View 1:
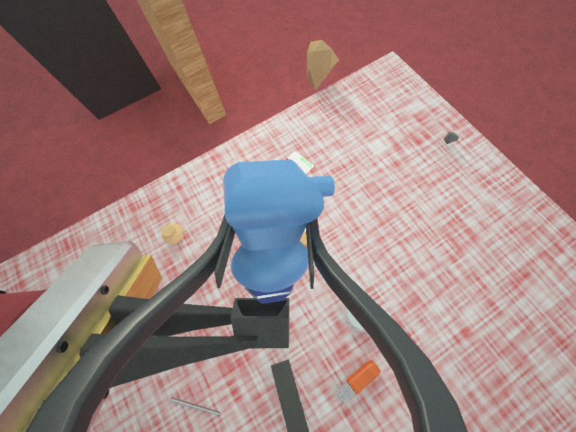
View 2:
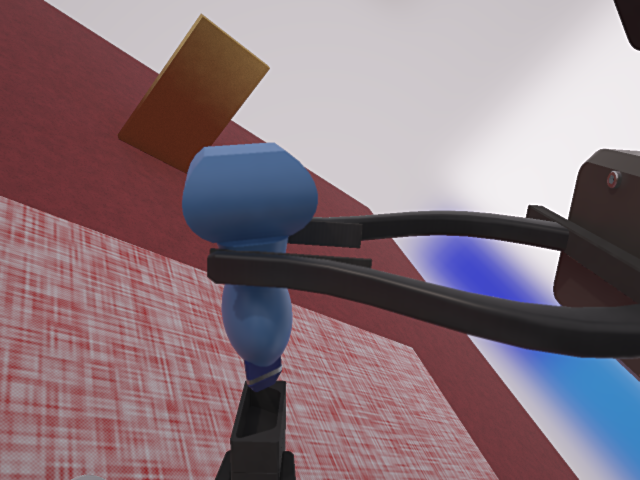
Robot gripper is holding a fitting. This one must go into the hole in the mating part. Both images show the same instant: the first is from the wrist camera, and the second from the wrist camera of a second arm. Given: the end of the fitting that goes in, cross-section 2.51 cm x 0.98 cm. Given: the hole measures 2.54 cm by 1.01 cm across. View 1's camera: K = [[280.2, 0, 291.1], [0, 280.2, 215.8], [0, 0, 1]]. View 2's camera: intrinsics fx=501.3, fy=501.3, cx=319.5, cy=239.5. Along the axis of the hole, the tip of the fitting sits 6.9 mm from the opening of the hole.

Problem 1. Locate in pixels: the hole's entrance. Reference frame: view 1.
[261, 307]
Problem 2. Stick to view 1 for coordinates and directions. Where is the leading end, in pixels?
[272, 297]
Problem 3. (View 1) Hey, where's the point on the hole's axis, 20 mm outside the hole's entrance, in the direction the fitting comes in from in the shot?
[259, 277]
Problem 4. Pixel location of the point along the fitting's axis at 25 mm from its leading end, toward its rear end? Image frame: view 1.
[270, 254]
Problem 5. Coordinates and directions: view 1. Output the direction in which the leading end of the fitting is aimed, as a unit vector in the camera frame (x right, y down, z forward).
[-0.01, 0.89, 0.46]
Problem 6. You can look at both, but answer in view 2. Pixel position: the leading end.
[262, 375]
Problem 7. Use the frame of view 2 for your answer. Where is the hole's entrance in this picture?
[260, 408]
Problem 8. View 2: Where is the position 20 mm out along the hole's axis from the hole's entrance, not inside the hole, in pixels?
[260, 344]
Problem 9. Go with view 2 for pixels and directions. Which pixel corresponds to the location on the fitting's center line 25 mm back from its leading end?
[255, 294]
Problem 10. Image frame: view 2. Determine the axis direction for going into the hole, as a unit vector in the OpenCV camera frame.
[-0.03, 0.96, 0.29]
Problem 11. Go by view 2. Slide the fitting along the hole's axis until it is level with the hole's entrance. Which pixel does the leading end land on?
[262, 396]
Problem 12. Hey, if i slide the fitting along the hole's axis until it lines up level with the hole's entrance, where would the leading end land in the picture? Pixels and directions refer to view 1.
[272, 307]
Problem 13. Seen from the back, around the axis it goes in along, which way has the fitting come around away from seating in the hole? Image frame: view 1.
Counterclockwise
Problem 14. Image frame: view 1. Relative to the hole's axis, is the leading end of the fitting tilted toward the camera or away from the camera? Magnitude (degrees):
4.2 deg toward
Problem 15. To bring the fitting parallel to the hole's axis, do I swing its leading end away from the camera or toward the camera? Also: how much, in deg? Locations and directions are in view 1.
4.2 deg away
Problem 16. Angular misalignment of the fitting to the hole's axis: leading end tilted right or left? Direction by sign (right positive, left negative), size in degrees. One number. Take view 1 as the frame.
-0.6
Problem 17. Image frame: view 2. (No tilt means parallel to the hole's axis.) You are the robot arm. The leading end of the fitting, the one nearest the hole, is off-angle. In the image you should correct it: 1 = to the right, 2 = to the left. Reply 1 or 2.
2
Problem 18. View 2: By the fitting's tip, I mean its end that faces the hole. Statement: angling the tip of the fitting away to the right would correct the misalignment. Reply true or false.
false
